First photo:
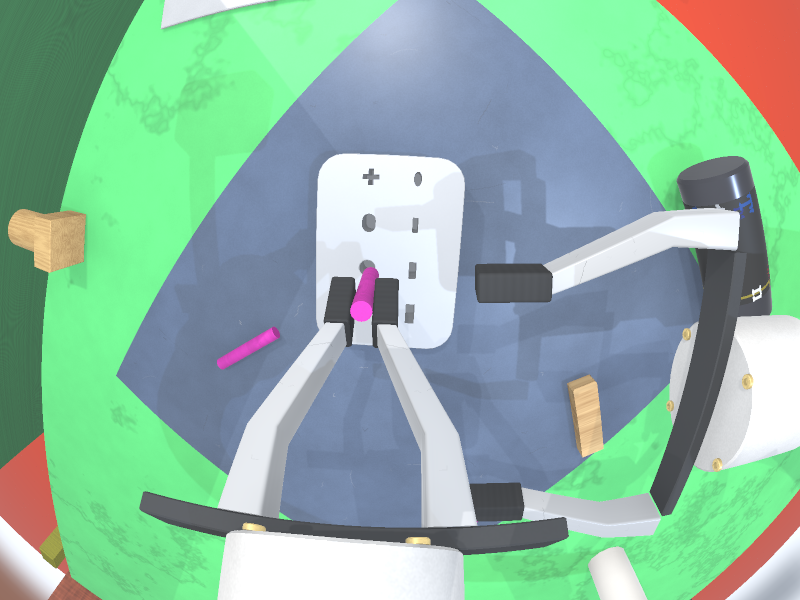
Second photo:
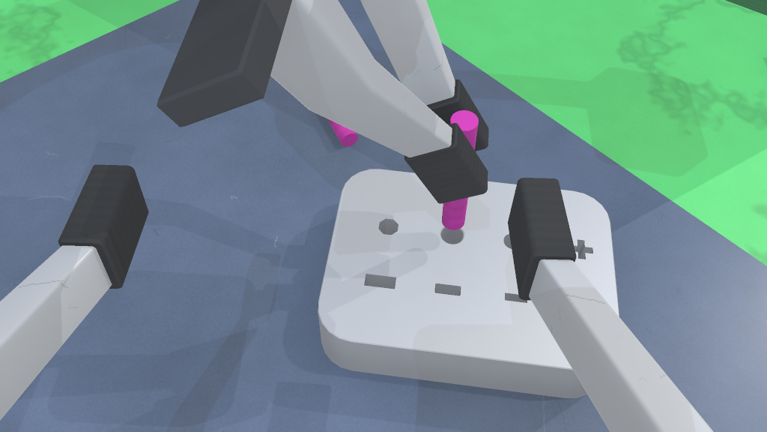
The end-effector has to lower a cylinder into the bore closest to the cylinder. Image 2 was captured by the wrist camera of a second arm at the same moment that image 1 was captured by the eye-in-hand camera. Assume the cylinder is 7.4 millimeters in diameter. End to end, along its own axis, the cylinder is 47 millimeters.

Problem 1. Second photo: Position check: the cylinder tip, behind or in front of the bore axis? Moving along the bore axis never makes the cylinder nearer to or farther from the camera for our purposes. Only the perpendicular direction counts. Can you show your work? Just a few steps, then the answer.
The second photo: tip at (453, 220), bore at (452, 234)
The first photo: tip at (370, 275), bore at (367, 268)
Let g be the gap along the axis, d the offset away from the second photo's camera, and s the offset to the right in the second photo
s ≈ -0.5 mm
In the second photo it looks 4.3 mm out along the axis: 0.58 g + 0.81 d = 4.3
In the first photo it looks 3.0 mm across the axis (right is positive): -0.93 d - 0.37 s = 3.0
Solving: g = 11.6 mm, d = -3.0 mm
Answer: in front
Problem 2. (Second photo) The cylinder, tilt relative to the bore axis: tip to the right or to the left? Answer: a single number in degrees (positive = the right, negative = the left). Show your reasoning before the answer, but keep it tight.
Tip at (453, 220)
30 mm back along its center line: (459, 161)
If it were straight, that would be at (464, 159)
The difference has a component of 4.0 px to the left
At about 3.51 px/mm, that's 4.0 / 3.51 = 1.1 mm
Its rear end leans asin(1.1 / 30) = 2° that way, so its tip points to the right
Answer: +2
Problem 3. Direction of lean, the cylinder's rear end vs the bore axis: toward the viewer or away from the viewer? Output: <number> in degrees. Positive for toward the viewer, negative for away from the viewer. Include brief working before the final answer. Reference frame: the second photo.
Tip at (453, 220)
30 mm back along its center line: (459, 161)
If it were straight, that would be at (464, 159)
The difference has a component of 2.9 px toward the viewer
At about 2.61 px/mm, that's 2.9 / 2.61 = 1.1 mm
Its rear end leans asin(1.1 / 30) = 2° that way, so its tip points away from the viewer
Answer: +2
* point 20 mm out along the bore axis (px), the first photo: (362, 277)
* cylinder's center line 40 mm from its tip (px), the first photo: (363, 304)
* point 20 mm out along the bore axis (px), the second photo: (458, 197)
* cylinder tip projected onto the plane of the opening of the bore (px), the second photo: (449, 241)
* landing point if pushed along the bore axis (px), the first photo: (373, 269)
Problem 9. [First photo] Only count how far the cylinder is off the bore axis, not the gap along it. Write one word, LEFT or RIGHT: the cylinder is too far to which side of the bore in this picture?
RIGHT
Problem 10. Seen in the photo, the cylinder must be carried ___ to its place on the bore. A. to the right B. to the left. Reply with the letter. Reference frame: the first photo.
B
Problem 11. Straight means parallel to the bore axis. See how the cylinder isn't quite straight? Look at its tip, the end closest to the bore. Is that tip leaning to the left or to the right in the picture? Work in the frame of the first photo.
Left
